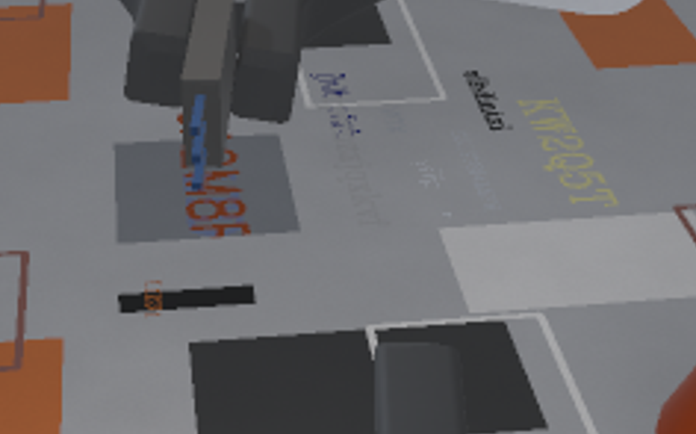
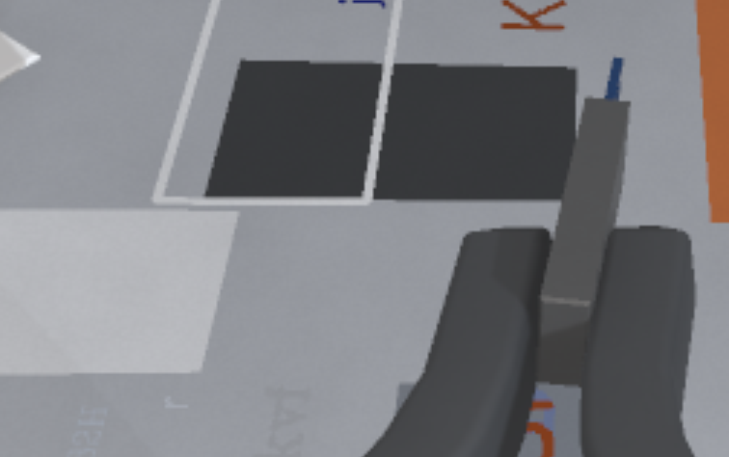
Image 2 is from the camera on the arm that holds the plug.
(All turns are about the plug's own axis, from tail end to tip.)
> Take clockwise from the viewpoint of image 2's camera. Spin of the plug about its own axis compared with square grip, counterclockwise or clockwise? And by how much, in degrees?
9° clockwise
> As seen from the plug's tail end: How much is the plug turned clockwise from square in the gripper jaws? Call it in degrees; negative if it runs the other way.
9
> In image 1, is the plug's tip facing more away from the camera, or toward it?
toward
